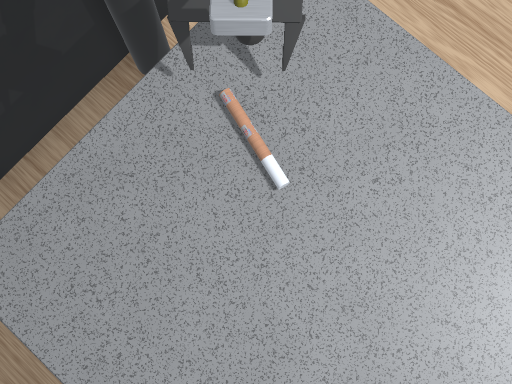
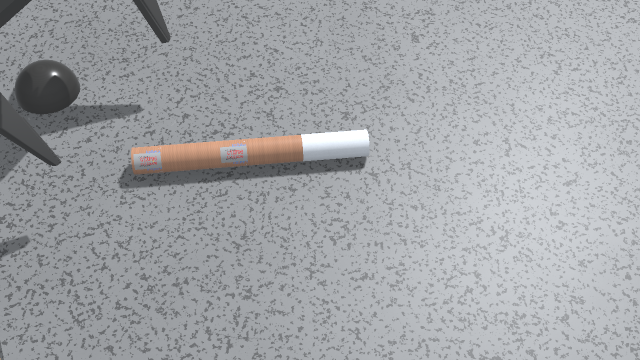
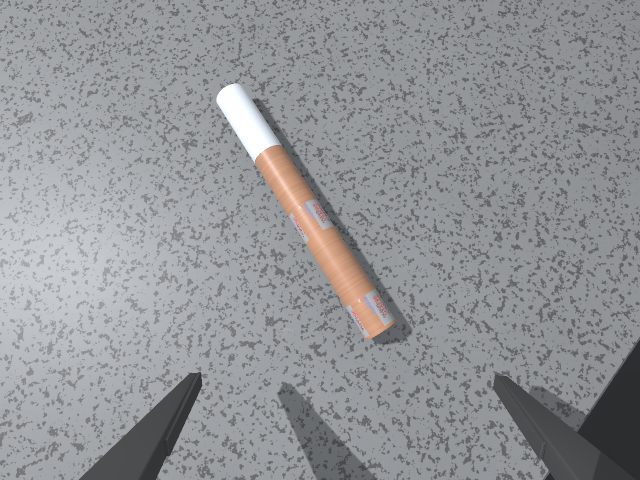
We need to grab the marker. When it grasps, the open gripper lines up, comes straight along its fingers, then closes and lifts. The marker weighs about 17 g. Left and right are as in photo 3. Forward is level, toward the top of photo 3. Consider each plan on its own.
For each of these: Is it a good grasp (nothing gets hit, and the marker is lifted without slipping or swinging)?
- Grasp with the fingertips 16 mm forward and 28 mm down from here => No.
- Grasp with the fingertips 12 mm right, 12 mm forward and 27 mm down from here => No.
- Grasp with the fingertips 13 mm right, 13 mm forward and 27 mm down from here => No.
